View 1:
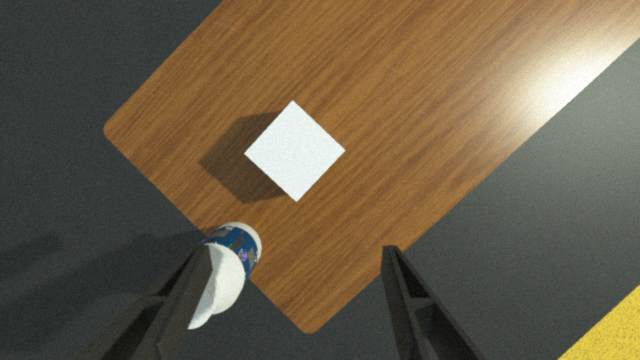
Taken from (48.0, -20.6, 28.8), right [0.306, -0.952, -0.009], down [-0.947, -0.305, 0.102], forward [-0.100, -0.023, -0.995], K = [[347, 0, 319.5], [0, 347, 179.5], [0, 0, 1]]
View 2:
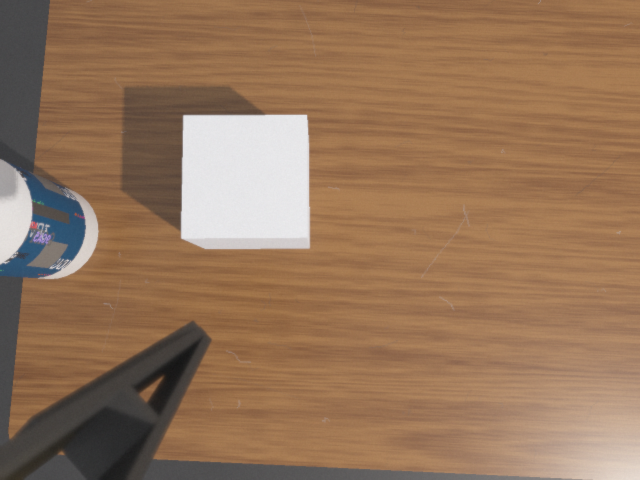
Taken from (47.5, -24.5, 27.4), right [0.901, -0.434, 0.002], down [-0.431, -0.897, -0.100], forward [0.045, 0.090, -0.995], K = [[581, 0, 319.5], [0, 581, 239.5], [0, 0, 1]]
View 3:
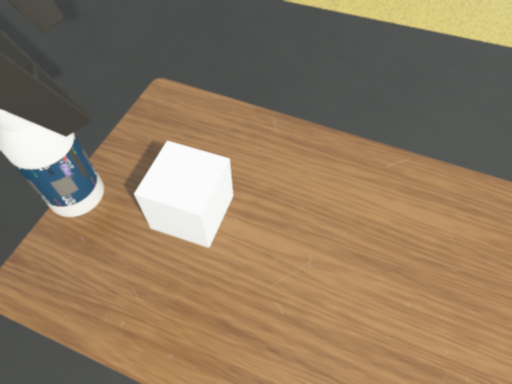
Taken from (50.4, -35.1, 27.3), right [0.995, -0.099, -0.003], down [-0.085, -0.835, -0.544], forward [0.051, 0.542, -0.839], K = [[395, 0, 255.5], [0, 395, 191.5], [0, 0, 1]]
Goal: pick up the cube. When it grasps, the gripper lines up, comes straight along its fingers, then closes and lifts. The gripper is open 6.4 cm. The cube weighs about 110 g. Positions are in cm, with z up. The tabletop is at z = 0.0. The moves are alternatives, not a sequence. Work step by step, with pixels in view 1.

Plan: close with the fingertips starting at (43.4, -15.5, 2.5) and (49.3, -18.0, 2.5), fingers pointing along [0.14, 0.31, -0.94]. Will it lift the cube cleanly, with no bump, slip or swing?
Open fingertips: (241, 181) and (296, 117)
Their height above the table: 2.5 cm
Way in: a finger hits the cube at (313, 125).
Answer: No.

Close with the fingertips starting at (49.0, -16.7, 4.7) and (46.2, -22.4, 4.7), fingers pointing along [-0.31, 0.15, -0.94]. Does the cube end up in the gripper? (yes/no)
Open fingertips: (273, 112) and (339, 177)
Their height above the table: 4.7 cm
Way in: clear.
The fingers overlap it by 0.5 cm from their tips.
Width at the pads: 4.8 cm
Once gripped, the pads press on it head-on.
Weight: about 110 g
Center of mass: (297, 151)
The pads can hold that.
Answer: yes

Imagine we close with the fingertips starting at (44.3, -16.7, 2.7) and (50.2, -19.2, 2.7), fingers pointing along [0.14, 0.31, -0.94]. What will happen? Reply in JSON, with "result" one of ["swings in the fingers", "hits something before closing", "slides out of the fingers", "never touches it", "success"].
Open fingertips: (259, 175) and (314, 110)
Their height above the table: 2.7 cm
Way in: clear.
The fingers overlap it by 2.6 cm from their tips.
Width at the pads: 4.8 cm
Once gripped, the pads press on it head-on.
Weight: about 110 g
Center of mass: (297, 151)
The pads can hold that.
Answer: {"result": "success"}

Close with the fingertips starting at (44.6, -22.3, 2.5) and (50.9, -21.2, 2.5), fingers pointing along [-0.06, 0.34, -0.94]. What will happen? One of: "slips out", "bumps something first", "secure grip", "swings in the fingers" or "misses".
Open fingertips: (331, 193) and (343, 109)
Their height above the table: 2.5 cm
Way in: clear.
The fingers overlap it by 2.4 cm from their tips.
They meet a corner or a slope.
That's too steep for friction to hold.
Answer: slips out
